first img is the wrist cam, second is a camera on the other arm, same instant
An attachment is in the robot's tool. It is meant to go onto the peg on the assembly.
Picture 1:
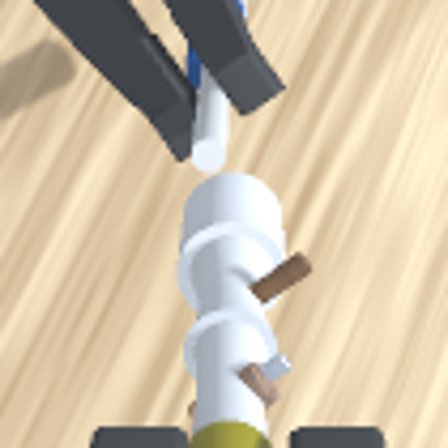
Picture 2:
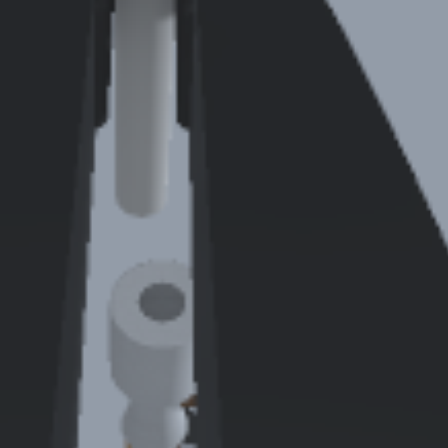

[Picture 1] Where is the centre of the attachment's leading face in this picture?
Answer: (232, 218)
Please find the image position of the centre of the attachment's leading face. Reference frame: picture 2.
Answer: (162, 302)
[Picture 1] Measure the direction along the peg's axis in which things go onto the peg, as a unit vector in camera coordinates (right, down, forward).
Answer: [0.00, -0.27, 0.96]
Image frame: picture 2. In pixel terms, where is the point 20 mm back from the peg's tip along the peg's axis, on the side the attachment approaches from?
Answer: (139, 283)
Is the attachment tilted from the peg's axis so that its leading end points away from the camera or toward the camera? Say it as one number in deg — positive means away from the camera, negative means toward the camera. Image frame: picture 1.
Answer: -1
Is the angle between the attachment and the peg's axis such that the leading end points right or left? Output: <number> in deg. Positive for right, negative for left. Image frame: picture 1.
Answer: 0
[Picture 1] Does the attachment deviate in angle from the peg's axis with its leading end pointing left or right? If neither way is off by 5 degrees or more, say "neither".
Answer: neither
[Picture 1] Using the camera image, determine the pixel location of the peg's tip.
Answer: (208, 155)
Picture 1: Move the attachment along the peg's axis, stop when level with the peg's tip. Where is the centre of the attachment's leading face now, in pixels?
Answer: (233, 157)
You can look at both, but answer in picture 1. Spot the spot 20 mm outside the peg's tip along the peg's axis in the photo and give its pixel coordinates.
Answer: (205, 195)
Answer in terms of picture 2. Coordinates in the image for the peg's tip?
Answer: (141, 196)
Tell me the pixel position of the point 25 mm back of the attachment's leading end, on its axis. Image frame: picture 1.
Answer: (231, 289)
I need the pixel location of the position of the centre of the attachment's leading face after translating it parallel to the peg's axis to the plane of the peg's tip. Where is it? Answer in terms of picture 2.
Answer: (168, 178)
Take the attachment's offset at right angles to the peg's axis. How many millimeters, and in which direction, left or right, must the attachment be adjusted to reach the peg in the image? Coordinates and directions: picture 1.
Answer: 3.9 mm, left
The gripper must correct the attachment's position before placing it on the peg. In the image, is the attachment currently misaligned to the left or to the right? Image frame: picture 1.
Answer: To the right
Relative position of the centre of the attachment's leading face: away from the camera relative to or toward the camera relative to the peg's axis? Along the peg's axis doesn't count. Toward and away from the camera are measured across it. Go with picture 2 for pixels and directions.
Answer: away
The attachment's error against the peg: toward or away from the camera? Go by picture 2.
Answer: Away
